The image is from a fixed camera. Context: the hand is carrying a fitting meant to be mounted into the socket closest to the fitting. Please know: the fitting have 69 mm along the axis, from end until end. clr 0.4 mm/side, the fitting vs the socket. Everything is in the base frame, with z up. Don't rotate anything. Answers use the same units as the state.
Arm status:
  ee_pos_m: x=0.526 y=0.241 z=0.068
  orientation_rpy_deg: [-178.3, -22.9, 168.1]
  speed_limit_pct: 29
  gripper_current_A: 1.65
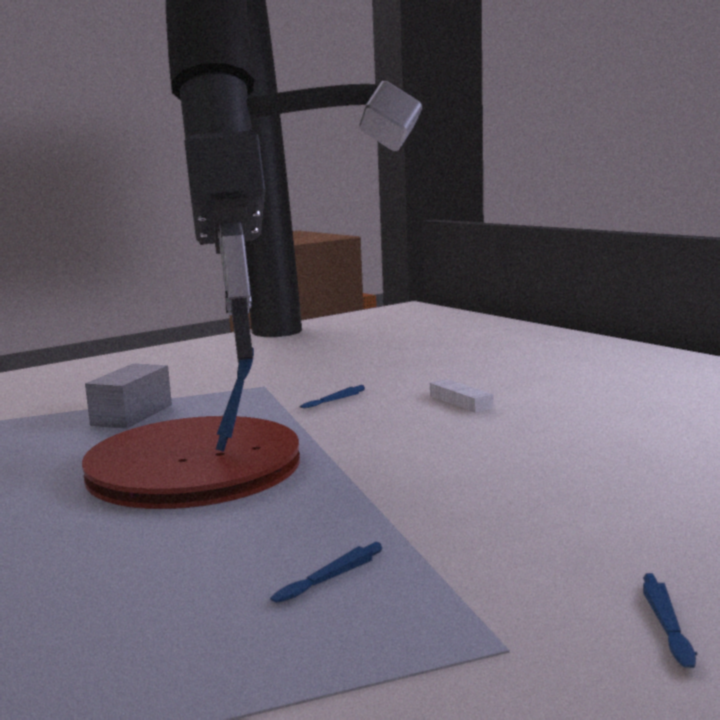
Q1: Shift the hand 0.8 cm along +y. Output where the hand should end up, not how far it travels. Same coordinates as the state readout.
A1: x=0.526 y=0.249 z=0.068
